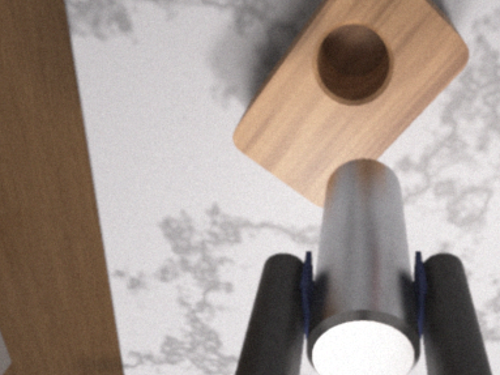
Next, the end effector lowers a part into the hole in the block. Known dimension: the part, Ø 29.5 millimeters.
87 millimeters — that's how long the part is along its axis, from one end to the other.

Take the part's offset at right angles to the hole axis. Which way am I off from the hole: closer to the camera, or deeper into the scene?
Deeper into the scene.
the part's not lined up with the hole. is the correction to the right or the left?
to the left
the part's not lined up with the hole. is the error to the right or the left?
to the right
